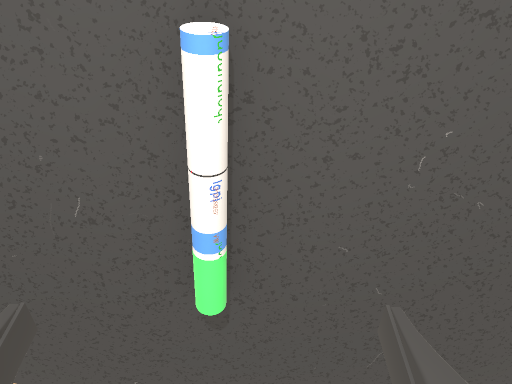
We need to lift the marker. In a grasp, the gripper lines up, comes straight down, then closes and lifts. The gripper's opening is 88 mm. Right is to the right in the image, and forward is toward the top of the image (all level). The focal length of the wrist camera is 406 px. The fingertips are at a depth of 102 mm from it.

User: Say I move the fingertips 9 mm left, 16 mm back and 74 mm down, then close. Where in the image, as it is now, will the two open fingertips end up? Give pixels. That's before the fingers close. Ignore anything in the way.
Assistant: (99, 191) and (307, 193)

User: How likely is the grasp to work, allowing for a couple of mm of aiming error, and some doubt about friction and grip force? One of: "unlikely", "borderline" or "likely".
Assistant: borderline
